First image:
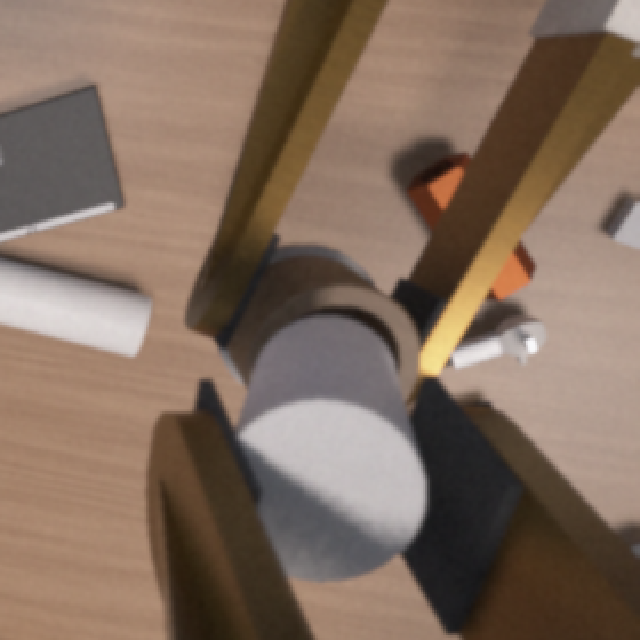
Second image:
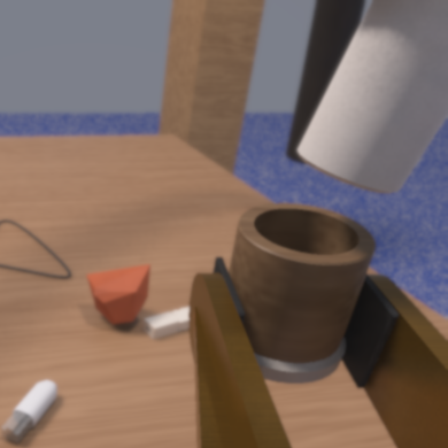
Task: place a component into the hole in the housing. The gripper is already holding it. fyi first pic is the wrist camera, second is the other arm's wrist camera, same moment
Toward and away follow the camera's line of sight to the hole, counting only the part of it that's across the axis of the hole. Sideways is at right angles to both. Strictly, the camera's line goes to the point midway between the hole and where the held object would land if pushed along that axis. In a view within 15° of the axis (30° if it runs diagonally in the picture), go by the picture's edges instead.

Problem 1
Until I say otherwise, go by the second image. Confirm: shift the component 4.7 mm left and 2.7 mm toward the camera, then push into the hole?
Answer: Not yet. Swing the component's back end 12.4° left and 7.6° toward the camera, pivoting on its tip. Then make that move, and slide it straight in.
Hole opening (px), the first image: (333, 366)
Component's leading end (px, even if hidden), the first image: (323, 380)
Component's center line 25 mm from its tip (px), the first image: (321, 418)
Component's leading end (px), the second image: (345, 172)
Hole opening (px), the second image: (305, 229)
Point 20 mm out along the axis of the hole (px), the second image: (328, 146)
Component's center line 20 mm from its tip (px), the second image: (398, 79)
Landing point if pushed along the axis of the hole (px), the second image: (327, 229)
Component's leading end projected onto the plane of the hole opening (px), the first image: (304, 357)
